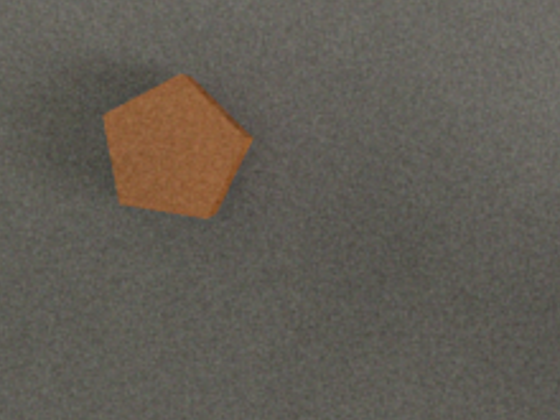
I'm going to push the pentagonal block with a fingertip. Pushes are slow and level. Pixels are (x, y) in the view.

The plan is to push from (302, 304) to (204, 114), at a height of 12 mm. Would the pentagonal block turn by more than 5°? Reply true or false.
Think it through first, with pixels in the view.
In the view, it goes mostly up.
The center of mass is at (177, 150).
The push's line passes right of the center of mass.
Pushing up, right of the center of mass, turns it counterclockwise.
Answer: true
